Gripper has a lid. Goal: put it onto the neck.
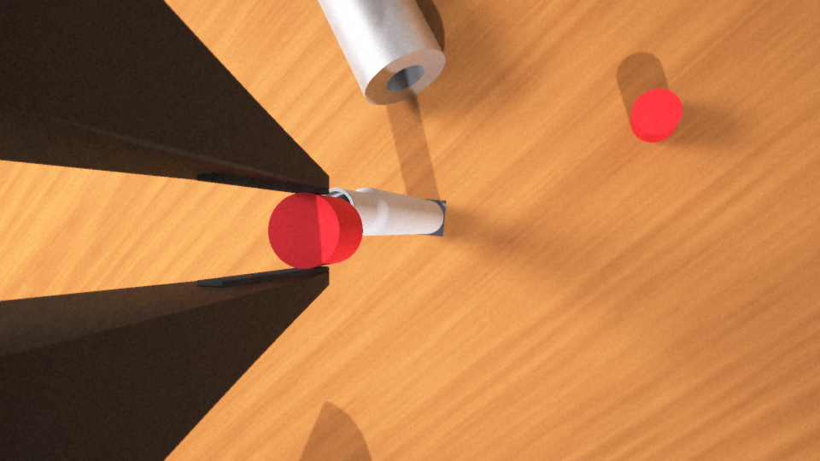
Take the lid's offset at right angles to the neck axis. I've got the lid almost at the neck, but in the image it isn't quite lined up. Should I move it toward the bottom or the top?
top

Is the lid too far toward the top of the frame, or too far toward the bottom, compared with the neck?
Too far toward the bottom

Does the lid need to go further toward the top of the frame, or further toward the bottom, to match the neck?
Further toward the top

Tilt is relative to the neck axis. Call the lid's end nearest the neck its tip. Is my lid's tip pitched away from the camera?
Yes.

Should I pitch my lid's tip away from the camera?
No.

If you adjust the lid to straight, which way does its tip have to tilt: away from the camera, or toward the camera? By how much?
Toward the camera, 4.5 degrees

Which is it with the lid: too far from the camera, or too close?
Too close to the camera, 4.2 mm.

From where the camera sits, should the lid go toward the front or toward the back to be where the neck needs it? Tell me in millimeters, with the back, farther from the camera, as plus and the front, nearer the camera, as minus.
+4.2 mm

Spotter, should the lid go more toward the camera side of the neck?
No
